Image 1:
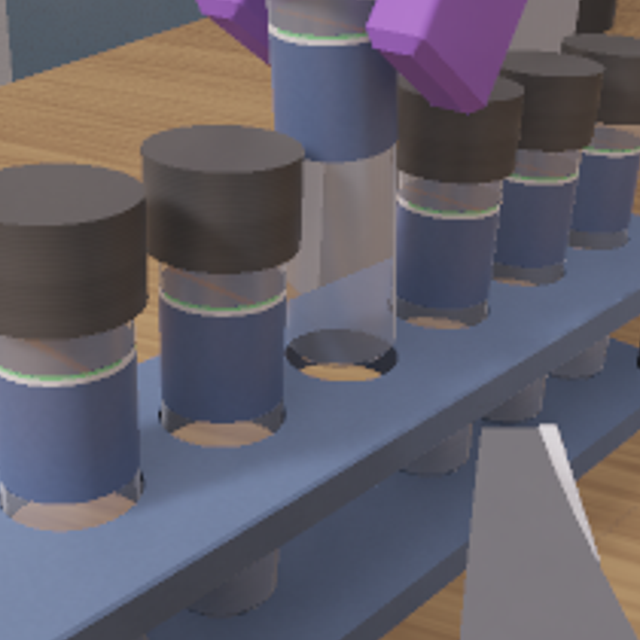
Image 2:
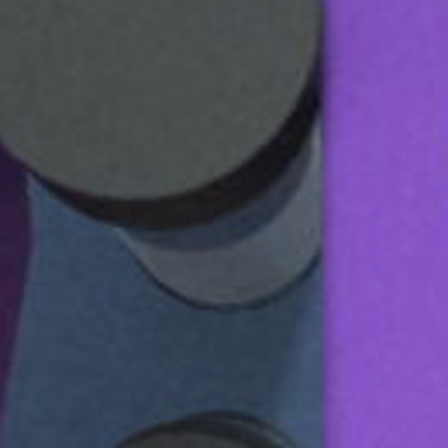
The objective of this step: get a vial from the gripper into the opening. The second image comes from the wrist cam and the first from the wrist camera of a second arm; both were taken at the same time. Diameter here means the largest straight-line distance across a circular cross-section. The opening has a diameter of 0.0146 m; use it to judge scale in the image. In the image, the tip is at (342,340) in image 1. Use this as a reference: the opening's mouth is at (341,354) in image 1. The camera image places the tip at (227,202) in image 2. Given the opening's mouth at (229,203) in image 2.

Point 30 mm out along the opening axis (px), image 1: (354,126)
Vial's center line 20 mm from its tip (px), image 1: (337,199)
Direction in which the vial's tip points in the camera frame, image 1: [0.03, 0.84, 0.55]
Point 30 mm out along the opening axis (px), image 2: (198,198)
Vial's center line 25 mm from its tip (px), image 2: (195,137)
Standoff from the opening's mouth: 2.0 mm
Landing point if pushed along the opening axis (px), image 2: (229,202)
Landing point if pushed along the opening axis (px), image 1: (341,354)
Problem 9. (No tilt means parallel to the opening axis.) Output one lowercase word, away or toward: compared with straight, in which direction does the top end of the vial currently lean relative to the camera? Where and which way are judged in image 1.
toward
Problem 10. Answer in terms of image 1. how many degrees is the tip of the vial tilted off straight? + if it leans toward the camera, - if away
-7°
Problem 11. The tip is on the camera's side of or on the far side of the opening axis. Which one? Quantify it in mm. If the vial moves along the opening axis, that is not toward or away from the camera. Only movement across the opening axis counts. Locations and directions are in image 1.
0.1 mm to the camera's side
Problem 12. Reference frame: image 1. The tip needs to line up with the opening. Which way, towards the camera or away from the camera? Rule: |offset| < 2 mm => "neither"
neither
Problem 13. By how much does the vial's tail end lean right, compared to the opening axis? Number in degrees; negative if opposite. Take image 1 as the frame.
-4
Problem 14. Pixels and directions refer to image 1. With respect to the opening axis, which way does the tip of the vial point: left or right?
Right
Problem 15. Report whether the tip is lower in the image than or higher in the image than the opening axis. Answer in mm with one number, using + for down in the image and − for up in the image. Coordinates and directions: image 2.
-0.1
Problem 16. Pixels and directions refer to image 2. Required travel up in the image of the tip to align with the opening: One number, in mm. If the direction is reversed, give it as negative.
-0.1
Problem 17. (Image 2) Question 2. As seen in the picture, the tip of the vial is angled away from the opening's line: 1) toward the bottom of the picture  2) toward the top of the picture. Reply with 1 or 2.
1
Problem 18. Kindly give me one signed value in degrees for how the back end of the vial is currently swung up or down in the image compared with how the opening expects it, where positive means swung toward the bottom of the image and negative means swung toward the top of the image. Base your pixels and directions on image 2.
-8°
